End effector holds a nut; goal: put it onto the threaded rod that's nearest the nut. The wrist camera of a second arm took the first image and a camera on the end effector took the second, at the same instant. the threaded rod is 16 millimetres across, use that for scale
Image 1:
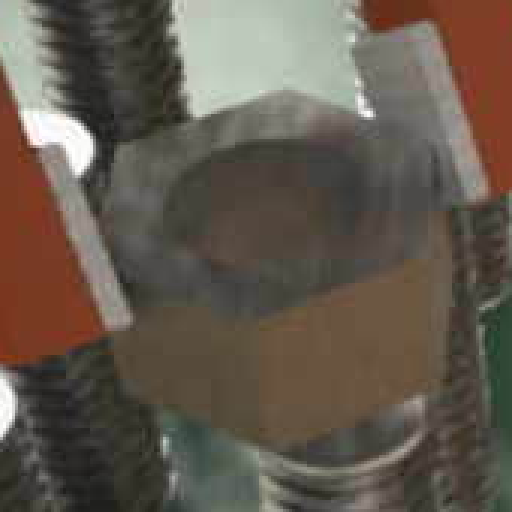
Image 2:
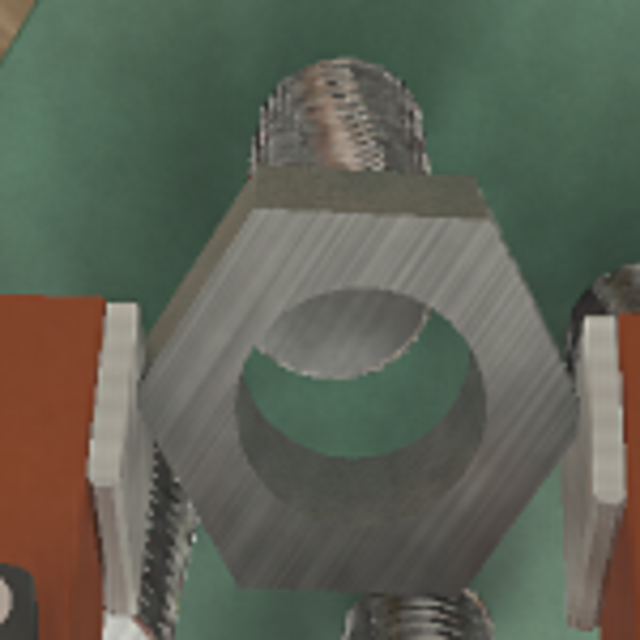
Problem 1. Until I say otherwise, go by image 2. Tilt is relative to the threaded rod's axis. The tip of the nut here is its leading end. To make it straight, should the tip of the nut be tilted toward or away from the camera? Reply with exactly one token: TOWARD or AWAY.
TOWARD
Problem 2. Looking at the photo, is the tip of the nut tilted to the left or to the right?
To the left.
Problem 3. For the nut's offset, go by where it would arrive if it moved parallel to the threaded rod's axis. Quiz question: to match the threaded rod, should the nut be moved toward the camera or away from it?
Toward it
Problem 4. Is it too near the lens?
No
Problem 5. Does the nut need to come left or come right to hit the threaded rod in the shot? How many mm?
Left, 2 mm
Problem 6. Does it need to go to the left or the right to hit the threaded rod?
left
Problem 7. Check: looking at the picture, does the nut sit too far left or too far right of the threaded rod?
Too far right
